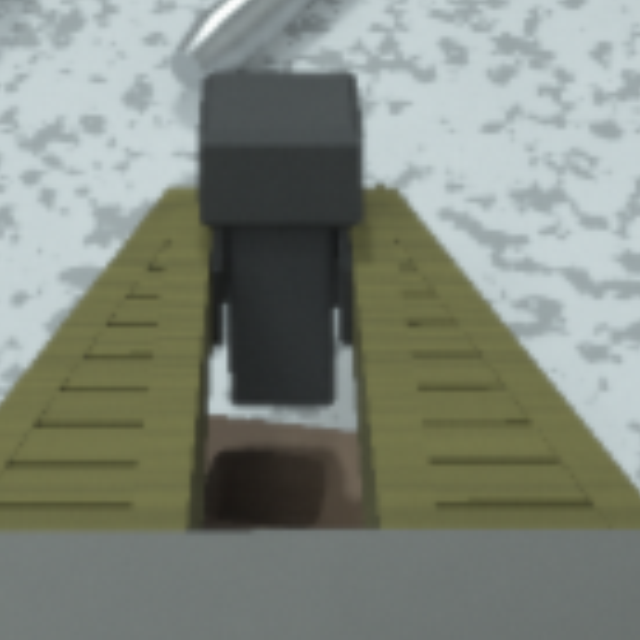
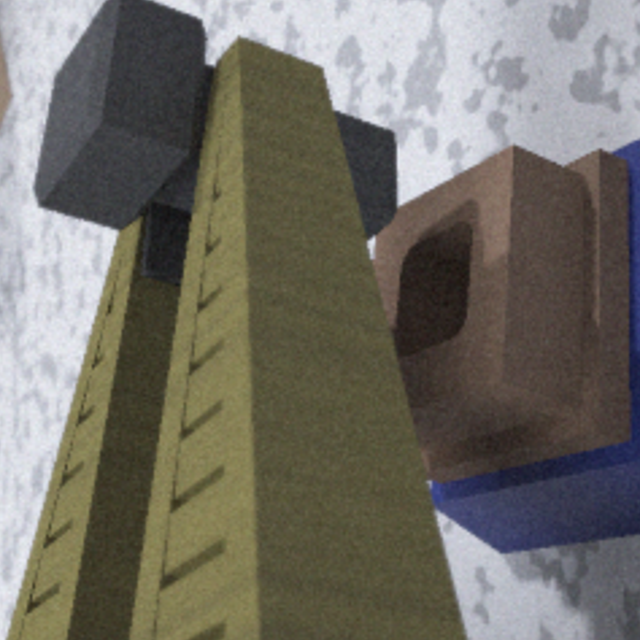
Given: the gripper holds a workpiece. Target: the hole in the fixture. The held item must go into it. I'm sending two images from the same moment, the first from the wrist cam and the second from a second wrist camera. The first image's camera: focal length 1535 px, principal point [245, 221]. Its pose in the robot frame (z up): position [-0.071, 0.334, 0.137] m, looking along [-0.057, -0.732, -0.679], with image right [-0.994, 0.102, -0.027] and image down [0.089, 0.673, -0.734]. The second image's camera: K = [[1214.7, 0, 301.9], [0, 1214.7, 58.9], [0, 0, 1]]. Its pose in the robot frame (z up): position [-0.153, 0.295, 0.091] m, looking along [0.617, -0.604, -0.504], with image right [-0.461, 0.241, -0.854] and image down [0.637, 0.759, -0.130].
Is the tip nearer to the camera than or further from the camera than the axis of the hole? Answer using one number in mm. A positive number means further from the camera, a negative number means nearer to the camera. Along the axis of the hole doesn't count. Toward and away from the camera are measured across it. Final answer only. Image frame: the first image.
6.2

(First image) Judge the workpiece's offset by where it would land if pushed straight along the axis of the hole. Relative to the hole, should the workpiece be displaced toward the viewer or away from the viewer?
Toward the viewer

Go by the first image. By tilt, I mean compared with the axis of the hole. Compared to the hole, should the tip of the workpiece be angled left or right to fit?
Left.

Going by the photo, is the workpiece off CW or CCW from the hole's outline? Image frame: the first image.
It's off 9.4° CCW.

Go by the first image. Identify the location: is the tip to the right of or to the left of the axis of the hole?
right

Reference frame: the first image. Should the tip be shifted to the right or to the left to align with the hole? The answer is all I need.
left
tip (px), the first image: [282, 377]
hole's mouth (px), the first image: [264, 487]
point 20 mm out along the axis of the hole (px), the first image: [271, 298]
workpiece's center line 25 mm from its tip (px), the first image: [280, 134]
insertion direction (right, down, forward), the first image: [-0.02, 0.89, 0.46]
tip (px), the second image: [367, 195]
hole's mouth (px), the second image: [432, 289]
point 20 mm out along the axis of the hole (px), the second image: [237, 216]
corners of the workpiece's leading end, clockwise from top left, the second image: [340, 176], [395, 124], [398, 216], [340, 265]
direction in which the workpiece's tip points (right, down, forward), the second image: [0.87, 0.33, 0.37]
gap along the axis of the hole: 7.9 mm
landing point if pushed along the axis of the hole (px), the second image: [439, 223]
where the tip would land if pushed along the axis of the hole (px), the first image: [279, 447]

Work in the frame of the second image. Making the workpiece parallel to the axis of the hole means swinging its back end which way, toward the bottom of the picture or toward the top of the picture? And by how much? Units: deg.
up, 2.8°
